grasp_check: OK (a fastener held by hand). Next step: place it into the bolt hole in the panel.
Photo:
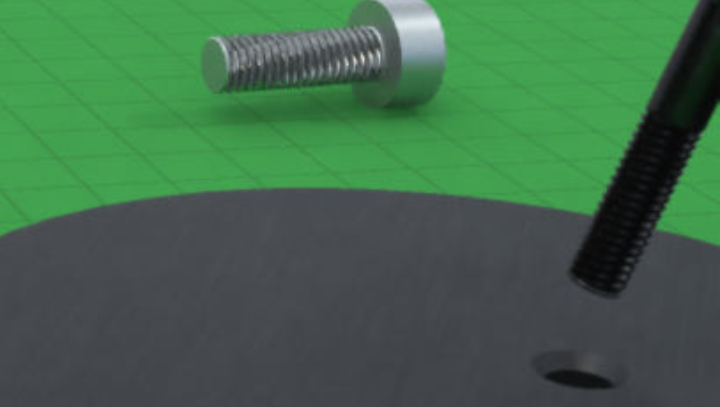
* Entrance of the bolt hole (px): [580, 369]
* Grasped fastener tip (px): [593, 283]
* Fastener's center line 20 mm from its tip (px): [702, 64]
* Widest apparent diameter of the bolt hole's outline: 72 px
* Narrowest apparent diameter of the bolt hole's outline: 26 px
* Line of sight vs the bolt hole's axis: 69°
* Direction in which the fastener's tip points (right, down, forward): [-0.34, 0.88, 0.33]
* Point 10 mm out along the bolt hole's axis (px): [593, 250]
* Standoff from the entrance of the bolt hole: 5.8 mm
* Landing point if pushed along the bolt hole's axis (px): [585, 351]

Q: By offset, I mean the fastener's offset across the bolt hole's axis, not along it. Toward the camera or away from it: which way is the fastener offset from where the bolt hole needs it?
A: Away

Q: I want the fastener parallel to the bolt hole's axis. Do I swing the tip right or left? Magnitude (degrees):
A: Right, 18°

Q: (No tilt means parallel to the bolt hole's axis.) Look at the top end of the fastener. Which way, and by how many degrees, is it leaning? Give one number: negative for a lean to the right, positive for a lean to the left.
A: -18°

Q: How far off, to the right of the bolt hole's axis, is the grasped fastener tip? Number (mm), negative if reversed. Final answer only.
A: 0.3

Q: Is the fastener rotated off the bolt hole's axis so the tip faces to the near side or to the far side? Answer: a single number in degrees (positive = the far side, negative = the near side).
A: 1

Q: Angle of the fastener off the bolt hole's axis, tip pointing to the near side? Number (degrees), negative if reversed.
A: -1
